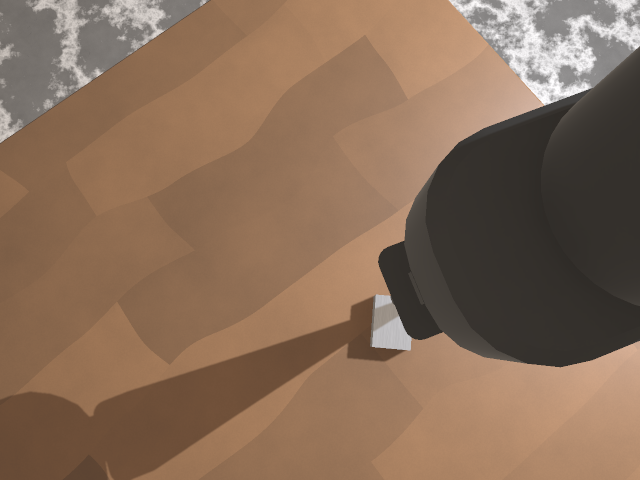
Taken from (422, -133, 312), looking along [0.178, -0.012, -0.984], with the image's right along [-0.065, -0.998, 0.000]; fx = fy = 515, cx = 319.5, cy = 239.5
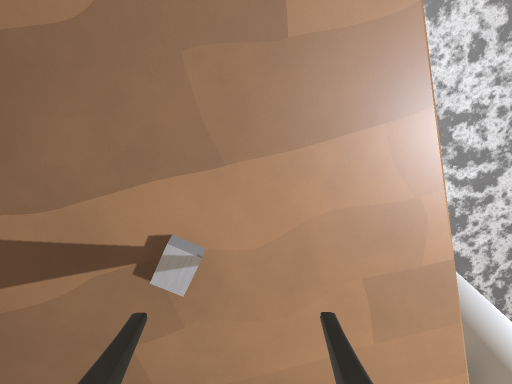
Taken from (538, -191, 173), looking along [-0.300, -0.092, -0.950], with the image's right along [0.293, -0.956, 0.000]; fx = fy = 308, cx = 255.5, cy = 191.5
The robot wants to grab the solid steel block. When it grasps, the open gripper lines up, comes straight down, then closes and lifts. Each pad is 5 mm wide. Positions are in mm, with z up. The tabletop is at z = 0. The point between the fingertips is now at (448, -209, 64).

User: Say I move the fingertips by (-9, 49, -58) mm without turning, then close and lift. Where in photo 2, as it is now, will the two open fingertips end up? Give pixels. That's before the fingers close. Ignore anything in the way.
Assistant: (96, 241) and (220, 240)

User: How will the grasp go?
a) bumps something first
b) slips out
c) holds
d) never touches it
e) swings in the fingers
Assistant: b

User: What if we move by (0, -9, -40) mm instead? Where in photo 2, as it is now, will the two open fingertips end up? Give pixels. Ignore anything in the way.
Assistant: (187, 269) and (321, 269)

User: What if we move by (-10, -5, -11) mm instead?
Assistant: (162, 318) and (319, 318)

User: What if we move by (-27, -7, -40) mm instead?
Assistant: (173, 308) and (301, 308)

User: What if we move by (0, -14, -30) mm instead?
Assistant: (192, 282) and (333, 282)

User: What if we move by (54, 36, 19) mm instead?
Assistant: (42, 190) and (284, 189)
